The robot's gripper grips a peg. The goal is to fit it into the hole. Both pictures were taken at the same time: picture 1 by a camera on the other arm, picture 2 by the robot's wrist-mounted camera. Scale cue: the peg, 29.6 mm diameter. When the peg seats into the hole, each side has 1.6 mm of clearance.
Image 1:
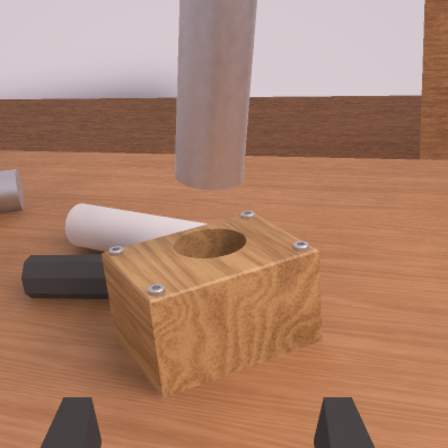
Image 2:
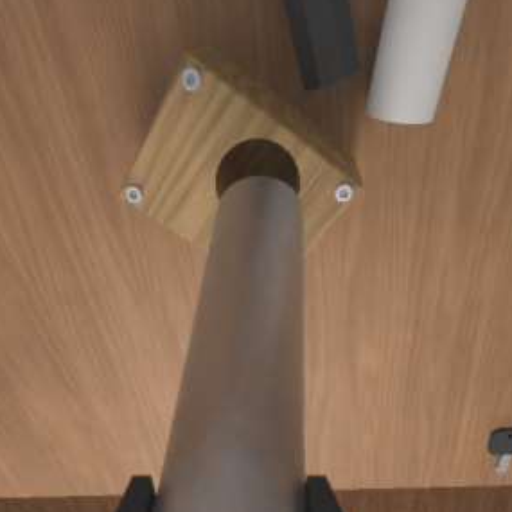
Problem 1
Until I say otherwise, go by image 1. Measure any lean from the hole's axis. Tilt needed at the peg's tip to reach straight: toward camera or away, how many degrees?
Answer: Toward, 5°

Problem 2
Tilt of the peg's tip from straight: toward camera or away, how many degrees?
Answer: Away, 5°

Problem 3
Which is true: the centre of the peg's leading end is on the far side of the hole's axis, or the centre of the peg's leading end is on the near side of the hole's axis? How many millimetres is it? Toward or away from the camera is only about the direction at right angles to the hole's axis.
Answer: 1.5 mm to the far side

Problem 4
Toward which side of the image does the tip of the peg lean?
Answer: Left

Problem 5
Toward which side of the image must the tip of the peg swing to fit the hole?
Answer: Right
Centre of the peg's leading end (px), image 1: [208, 176]
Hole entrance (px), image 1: [210, 242]
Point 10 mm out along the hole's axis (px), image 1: [207, 222]
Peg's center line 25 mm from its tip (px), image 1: [211, 120]
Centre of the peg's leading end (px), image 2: [259, 218]
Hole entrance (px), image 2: [257, 184]
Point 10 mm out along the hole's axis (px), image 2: [255, 193]
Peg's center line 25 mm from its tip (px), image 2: [255, 262]
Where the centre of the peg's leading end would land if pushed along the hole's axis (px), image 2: [263, 188]
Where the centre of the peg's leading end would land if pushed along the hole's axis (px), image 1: [215, 241]
